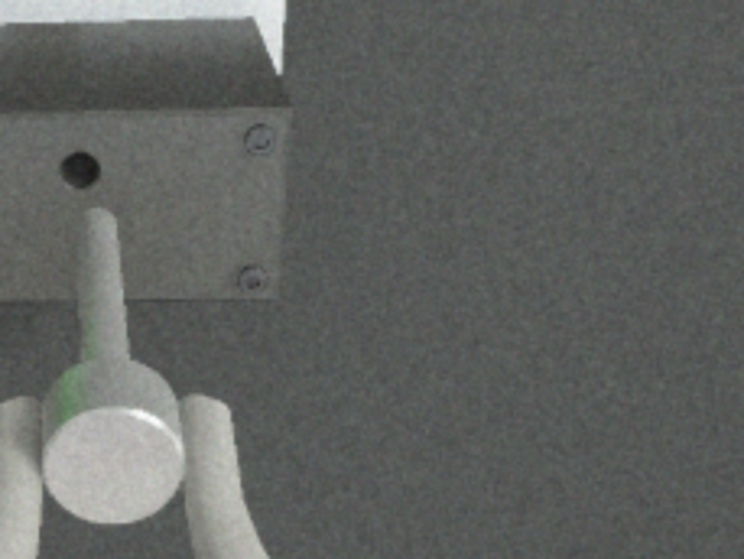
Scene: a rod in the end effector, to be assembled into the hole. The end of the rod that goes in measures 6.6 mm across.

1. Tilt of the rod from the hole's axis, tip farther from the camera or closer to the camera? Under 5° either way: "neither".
neither
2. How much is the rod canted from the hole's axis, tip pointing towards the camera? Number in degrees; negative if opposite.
0
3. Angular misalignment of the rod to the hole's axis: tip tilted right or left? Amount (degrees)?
Left, 1°
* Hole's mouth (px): [79, 171]
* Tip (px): [96, 225]
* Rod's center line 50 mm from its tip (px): [107, 385]
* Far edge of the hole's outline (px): [80, 189]
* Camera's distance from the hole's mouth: 24.4 cm
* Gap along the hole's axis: 21.8 mm
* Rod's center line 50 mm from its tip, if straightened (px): [102, 384]
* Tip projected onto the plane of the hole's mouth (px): [94, 174]
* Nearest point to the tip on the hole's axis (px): [80, 222]
